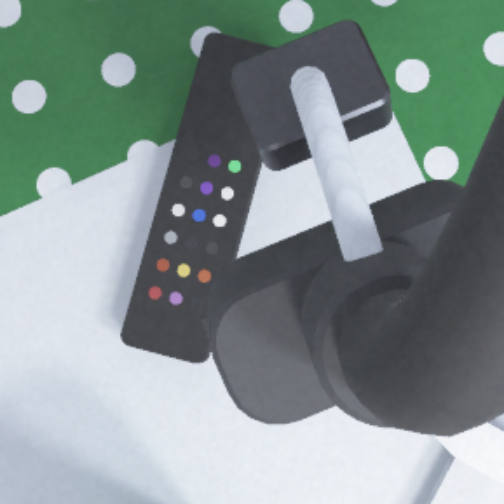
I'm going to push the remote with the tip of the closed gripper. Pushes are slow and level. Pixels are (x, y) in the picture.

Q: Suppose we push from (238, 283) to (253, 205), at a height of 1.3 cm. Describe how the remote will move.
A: It slides along with almost no turn.
